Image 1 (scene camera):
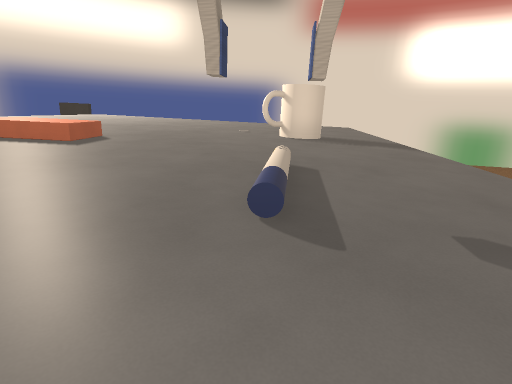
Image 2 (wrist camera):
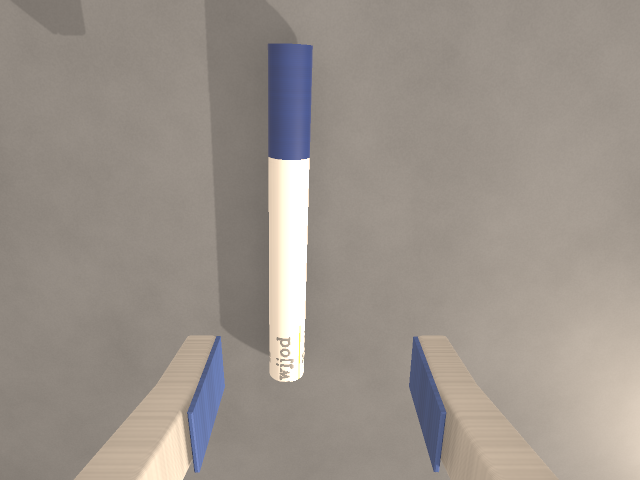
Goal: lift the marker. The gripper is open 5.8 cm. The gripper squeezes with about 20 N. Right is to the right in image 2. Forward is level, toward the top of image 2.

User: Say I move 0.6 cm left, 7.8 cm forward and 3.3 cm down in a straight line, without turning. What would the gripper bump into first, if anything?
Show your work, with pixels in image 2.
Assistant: Path of the gripper's tip: [317, 361] to [298, 93]
Height above the table: 6.7 cm to 3.4 cm
Nothing is in the way.
Answer: Nothing
